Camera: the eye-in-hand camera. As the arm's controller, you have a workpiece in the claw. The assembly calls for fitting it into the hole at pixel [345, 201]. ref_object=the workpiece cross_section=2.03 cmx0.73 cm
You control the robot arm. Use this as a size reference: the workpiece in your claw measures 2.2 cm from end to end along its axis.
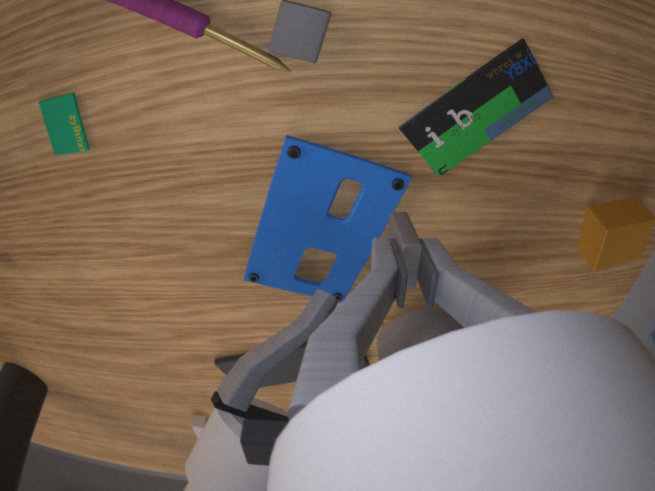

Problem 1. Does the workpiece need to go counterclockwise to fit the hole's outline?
No
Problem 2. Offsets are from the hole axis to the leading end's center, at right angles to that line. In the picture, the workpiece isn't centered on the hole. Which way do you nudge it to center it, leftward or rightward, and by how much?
Leftward, 19.1 mm
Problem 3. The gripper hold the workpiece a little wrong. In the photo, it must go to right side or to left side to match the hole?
Left side
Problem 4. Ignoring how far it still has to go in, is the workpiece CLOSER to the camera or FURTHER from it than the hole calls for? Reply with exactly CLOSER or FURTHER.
CLOSER
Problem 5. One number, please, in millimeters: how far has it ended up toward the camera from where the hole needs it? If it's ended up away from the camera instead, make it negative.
+7.0 mm
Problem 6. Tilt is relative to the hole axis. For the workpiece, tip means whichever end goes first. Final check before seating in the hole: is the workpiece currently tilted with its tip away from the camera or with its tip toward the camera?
It is tilted with its tip 4° away from the camera.
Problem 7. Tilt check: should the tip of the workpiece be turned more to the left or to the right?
right
